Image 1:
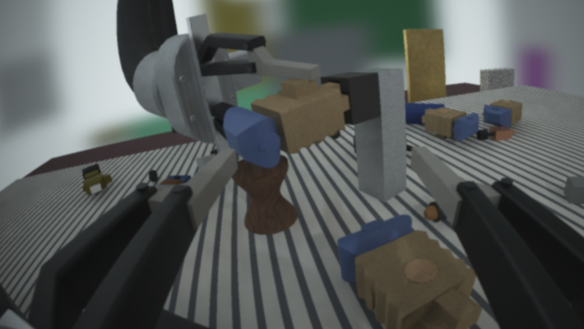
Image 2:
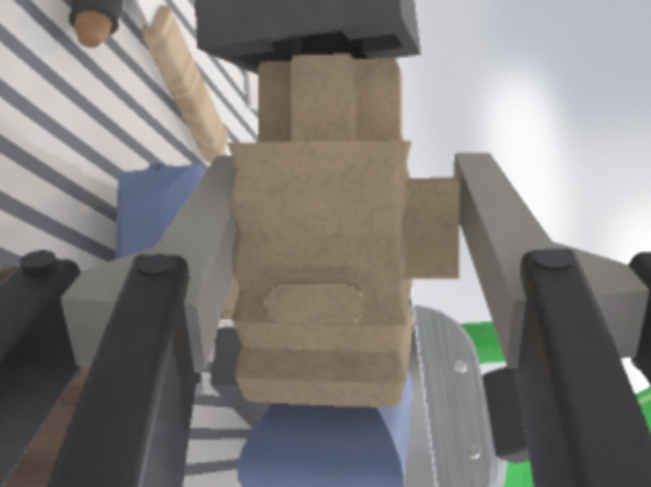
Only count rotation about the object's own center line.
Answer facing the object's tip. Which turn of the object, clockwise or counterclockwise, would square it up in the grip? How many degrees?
6.5° counterclockwise
